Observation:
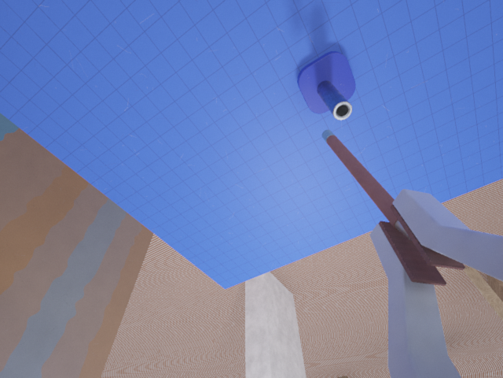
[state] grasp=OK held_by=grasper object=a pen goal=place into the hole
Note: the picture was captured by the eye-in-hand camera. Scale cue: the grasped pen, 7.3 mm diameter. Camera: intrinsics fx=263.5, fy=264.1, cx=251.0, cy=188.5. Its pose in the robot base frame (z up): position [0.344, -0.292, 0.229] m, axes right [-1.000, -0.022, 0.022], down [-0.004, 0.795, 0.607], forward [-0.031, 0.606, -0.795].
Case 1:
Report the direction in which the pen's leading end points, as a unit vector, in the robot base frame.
[0.05, 0.08, -1.00]
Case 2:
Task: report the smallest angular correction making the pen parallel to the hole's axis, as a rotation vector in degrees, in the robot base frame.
[-5, 3, 0]
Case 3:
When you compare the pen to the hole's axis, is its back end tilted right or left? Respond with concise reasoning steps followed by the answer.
Leading end at [326, 134]
50 mm back along its center line: [355, 168]
If it were straight, that would be at [349, 174]
The difference has a component of 4.7 px right
At about 1.84 px/mm, that's 4.7 / 1.84 = 2.6 mm
Its back end leans asin(2.6 / 50) = 3° that way, so its leading end points left
Answer: right
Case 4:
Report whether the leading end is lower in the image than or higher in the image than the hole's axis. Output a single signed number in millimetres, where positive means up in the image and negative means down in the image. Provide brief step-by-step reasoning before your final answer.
Leading end at [326, 134], hole at [342, 111]
Gap along the axis ≈ 4.5 mm
Pushed straight in, it lands at [324, 131]
Its miss has a component of 20.2 px down in the image
Scale that way ≈ 1.4 px/mm
Offset = 20.2 / 1.4 = 14.4 mm
Answer: -14.4
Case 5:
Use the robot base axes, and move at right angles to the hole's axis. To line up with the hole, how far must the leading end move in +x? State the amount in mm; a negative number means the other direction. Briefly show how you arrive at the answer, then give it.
Move right ≈ 9.7 mm, along [-1.00, -0.02, 0.00]
Move down in the image ≈ -14.4 mm, along [-0.02, 1.00, 0.00]
x: 9.7 × -1.0 + -14.4 × -0.02 = -9.4 mm
Answer: -9.4
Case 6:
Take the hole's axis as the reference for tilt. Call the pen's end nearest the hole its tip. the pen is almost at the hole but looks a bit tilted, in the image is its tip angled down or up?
its tip is angled down.
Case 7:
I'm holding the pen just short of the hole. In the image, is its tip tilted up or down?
Down
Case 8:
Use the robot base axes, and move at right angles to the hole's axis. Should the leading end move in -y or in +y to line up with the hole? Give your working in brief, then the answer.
Move right ≈ 9.7 mm, along [-1.00, -0.02, 0.00]
Move down in the image ≈ -14.4 mm, along [-0.02, 1.00, 0.00]
y: 9.7 × -0.02 + -14.4 × 1.0 = -14.6 mm
Answer: -y
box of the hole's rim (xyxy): [336, 105, 348, 116]
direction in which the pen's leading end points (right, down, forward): [-0.07, -0.54, 0.84]
